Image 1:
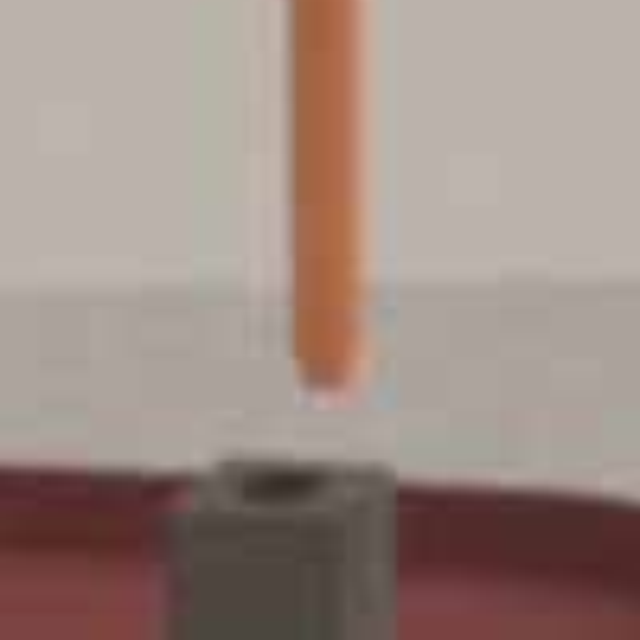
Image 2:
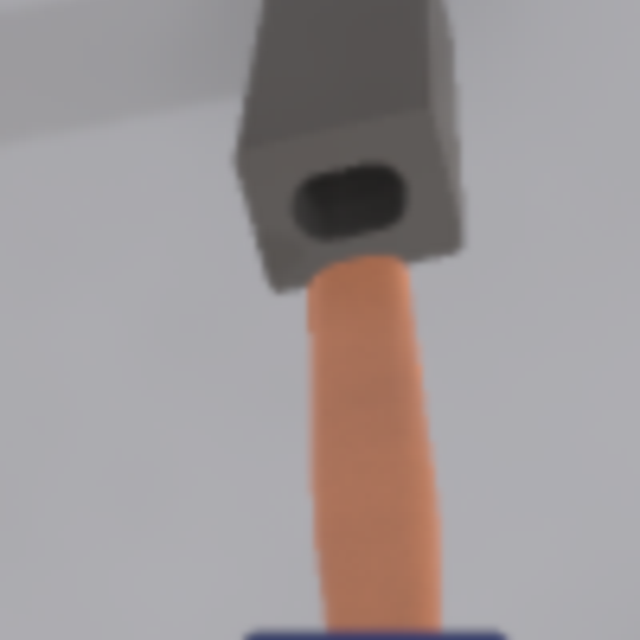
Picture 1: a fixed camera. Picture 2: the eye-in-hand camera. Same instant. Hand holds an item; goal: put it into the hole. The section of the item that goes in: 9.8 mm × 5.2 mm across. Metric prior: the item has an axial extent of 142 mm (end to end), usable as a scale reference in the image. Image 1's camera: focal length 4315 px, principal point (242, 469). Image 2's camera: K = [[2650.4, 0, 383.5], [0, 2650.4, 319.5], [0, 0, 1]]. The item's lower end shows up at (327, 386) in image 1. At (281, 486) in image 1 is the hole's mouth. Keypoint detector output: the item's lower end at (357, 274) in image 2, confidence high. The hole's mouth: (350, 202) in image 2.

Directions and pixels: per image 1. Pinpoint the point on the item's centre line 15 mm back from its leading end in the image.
(325, 213)

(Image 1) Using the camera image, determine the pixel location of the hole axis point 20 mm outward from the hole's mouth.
(282, 260)

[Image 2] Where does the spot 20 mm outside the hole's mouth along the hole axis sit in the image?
(346, 276)

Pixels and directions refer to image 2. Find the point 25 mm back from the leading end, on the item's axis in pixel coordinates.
(364, 367)

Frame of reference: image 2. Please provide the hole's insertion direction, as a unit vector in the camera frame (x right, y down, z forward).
[0.01, -0.38, 0.92]

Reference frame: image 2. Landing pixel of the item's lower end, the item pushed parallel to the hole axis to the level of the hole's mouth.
(359, 240)

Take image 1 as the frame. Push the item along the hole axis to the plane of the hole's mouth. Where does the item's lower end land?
(327, 489)

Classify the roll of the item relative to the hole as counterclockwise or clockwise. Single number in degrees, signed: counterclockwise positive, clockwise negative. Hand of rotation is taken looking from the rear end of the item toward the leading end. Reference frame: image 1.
1

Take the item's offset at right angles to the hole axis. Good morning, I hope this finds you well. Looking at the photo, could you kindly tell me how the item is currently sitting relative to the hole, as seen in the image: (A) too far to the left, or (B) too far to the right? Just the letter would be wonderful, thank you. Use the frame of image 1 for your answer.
B

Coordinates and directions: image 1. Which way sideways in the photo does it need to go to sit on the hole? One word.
left

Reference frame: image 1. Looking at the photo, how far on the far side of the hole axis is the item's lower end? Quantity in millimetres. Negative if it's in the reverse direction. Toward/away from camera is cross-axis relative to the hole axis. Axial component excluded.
-1.1

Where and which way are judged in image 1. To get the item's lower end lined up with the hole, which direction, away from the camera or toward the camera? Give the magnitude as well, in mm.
1.1 mm away

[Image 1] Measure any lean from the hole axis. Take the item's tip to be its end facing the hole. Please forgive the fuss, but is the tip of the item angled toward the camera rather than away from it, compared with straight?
Yes

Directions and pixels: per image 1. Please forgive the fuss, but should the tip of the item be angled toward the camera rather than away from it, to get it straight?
No

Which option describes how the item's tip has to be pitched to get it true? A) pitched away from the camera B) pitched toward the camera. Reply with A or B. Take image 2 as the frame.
B

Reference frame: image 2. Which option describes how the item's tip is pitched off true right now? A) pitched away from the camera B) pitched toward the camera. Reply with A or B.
A
